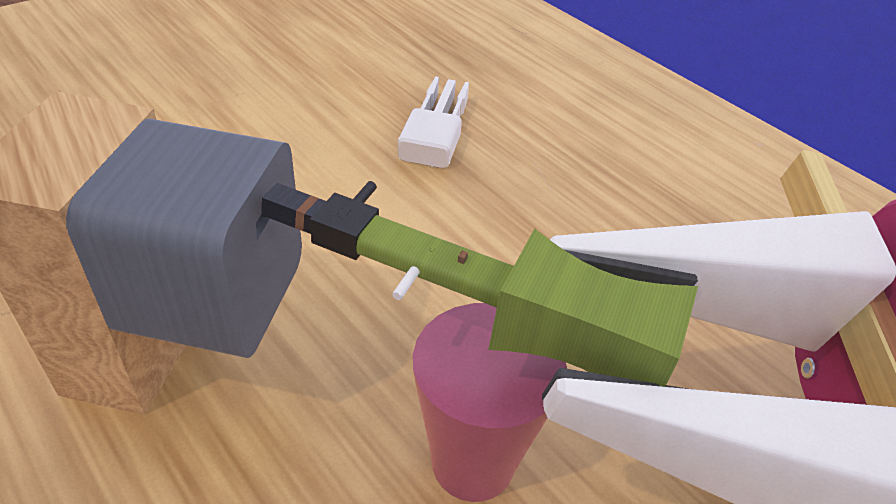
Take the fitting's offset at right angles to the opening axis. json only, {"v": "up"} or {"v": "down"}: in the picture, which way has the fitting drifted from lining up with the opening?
{"v": "up"}
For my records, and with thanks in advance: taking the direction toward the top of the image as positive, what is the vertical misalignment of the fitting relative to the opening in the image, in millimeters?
+5.3 mm
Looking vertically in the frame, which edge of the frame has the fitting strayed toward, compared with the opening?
The top edge
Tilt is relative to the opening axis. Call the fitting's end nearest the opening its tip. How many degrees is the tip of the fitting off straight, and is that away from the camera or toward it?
8°, away from the camera
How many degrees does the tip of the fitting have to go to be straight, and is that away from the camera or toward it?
8°, toward the camera
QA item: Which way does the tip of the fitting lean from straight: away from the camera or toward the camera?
The tip leans 8° away from the camera.
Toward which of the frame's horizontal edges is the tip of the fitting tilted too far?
Toward the top edge
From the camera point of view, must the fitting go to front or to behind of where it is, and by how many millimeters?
To behind, 5.5 mm
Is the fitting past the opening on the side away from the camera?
No
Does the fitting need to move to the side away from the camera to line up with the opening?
Yes
